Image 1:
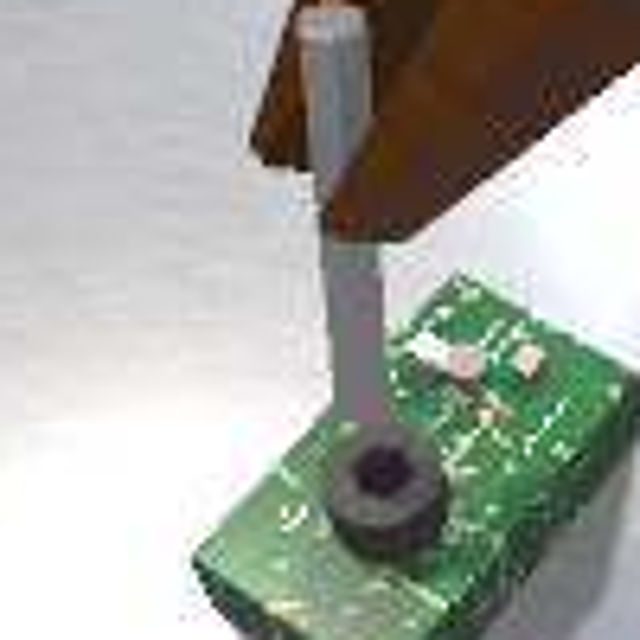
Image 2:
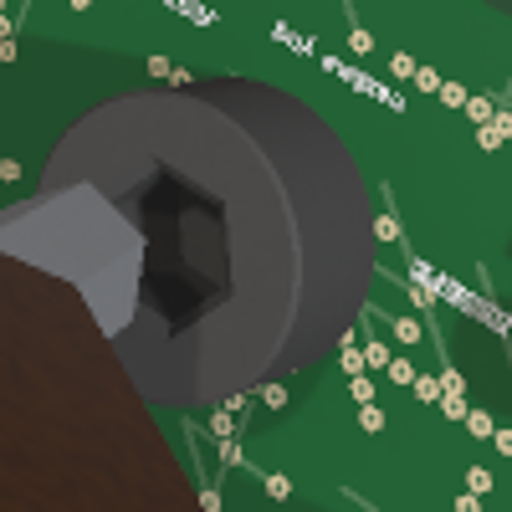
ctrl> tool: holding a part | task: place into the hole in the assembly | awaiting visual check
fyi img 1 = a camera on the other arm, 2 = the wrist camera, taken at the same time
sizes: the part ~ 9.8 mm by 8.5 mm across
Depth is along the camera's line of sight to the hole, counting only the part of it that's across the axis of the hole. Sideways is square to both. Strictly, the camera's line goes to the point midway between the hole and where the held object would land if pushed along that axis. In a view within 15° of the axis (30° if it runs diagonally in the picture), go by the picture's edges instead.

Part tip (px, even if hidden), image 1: (363, 410)
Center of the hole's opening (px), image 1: (381, 471)
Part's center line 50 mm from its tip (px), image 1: (342, 150)
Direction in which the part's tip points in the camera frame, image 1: [-0.06, 0.75, 0.66]
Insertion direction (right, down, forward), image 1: [0.00, 0.58, 0.81]
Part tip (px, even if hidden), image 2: (76, 258)
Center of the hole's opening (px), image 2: (158, 246)
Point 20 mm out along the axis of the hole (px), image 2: (7, 288)
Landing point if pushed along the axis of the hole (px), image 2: (186, 228)
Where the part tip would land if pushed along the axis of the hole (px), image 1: (376, 459)
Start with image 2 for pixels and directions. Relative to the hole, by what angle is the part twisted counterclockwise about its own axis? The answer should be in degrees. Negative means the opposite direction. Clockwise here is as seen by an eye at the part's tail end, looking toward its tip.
-15
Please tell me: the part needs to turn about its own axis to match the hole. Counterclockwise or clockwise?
Counterclockwise
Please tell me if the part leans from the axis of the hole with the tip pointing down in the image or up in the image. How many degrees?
Up, 6°
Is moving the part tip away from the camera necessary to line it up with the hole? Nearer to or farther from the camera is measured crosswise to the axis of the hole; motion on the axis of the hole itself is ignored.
Yes
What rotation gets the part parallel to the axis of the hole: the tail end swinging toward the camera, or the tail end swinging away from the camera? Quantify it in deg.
Away, 12°
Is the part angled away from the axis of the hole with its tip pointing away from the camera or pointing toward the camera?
Away
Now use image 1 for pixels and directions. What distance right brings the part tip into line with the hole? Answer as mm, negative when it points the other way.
0.3
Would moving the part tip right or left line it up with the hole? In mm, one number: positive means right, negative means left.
0.3
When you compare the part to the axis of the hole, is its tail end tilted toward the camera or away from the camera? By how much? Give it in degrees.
Away, 11°
